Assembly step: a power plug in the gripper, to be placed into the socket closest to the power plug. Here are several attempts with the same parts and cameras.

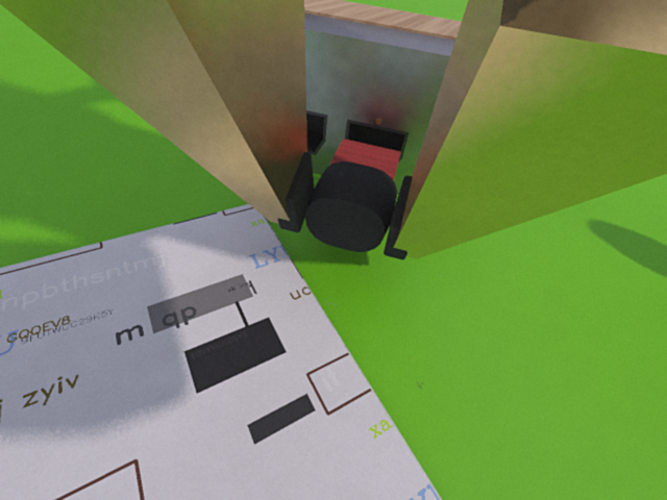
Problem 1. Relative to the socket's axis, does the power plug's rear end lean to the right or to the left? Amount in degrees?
Left, 0.5°

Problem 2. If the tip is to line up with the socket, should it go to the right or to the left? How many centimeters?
0.0 cm

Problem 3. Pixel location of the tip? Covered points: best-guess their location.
(368, 163)

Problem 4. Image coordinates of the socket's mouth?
(373, 147)

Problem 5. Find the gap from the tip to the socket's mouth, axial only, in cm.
1.2 cm

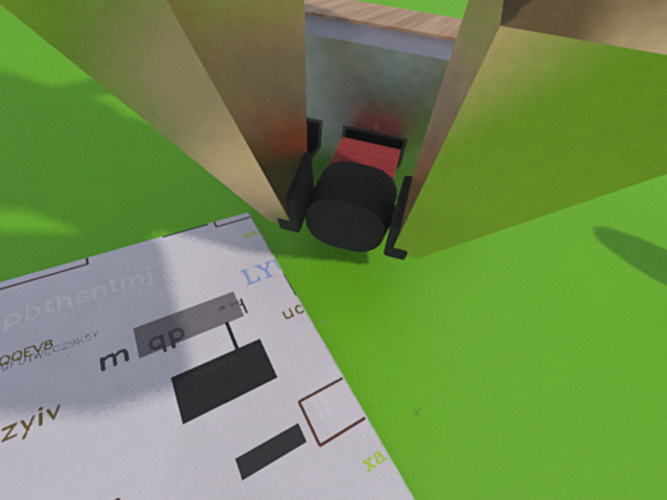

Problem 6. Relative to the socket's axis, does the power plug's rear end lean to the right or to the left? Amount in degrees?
0.0°

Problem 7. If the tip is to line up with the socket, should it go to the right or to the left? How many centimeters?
0.0 cm

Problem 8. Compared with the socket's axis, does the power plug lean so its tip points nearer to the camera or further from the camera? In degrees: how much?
0.0°

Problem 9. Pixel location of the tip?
(368, 161)

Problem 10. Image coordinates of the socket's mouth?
(370, 154)

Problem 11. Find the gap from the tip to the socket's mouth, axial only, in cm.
0.5 cm

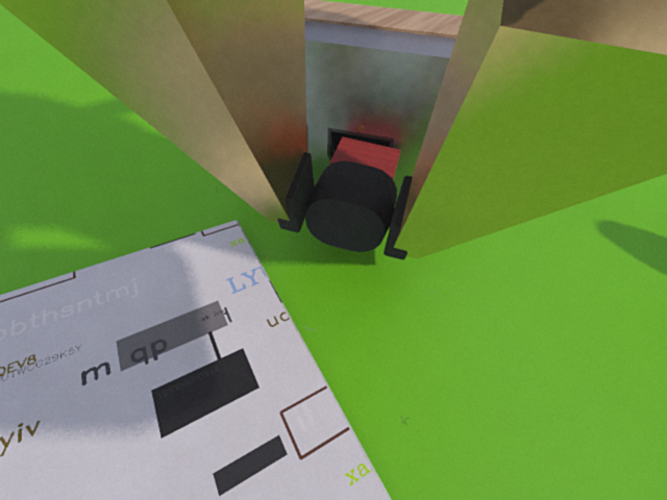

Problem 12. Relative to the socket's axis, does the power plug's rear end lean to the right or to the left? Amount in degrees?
0.0°

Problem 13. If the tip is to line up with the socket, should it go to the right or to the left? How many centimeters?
Left, 0.4 cm

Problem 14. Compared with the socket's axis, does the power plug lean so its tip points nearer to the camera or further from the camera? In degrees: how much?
0.0°

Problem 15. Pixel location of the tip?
(368, 161)

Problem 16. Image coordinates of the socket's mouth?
(358, 155)

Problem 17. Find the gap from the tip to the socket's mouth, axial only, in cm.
0.2 cm

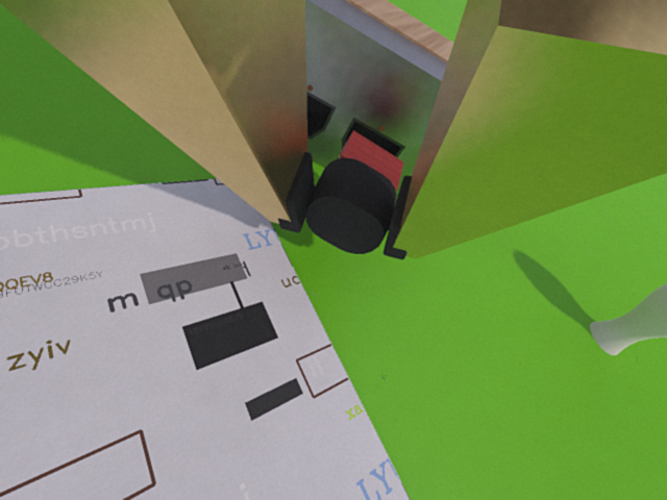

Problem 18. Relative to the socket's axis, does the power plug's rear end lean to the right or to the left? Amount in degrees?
Left, 2.1°

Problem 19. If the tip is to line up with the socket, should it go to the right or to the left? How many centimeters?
Left, 0.1 cm

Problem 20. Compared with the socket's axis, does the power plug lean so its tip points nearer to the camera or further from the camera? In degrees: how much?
Further, 0.5°

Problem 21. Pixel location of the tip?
(368, 161)

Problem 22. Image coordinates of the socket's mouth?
(368, 149)

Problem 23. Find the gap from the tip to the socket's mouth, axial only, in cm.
1.7 cm
